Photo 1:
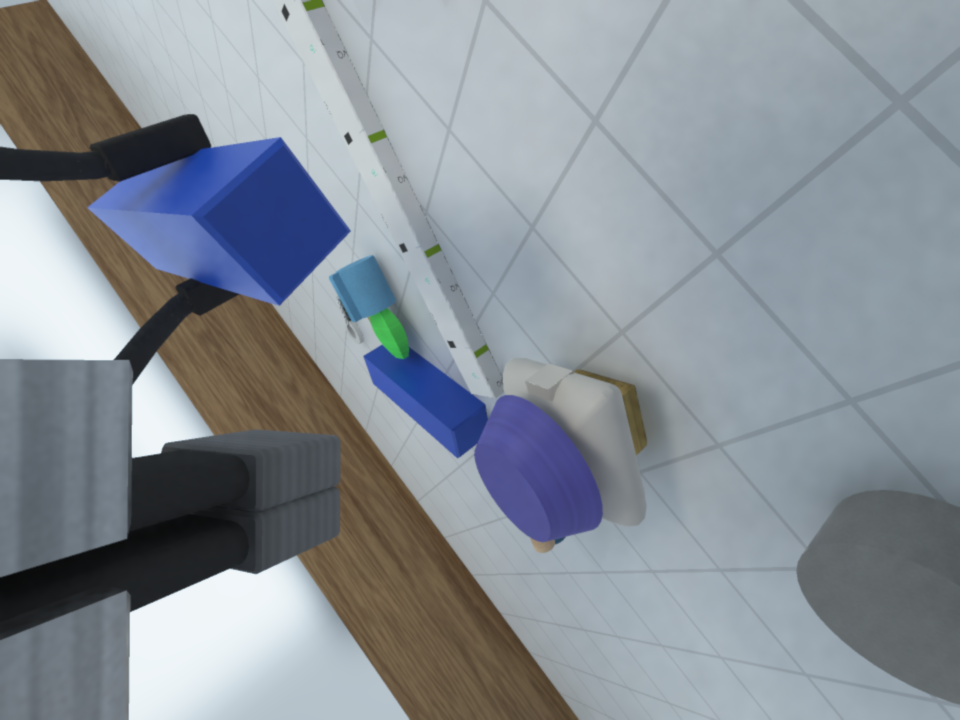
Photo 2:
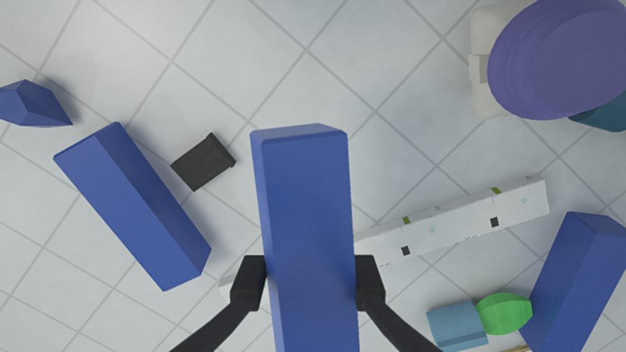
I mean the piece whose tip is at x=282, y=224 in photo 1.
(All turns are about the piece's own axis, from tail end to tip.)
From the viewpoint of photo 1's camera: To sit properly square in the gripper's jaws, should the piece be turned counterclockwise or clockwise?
clockwise

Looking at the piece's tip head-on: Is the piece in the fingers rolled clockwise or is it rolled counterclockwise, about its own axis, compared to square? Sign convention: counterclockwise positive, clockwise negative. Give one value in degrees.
16

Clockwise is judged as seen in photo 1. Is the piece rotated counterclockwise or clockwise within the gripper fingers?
counterclockwise
